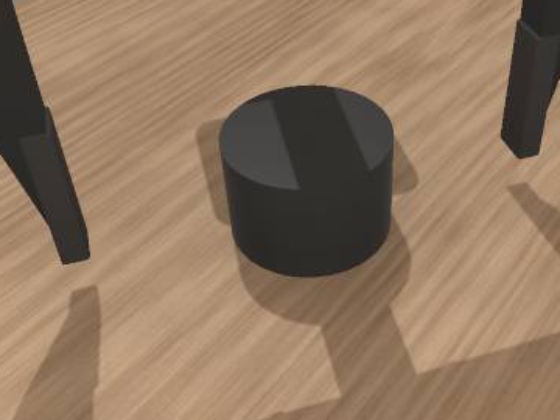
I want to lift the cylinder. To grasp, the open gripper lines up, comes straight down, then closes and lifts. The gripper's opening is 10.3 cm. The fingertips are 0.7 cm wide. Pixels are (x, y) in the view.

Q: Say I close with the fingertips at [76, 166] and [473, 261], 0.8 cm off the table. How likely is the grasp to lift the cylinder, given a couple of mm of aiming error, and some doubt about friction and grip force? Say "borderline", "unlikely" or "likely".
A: borderline
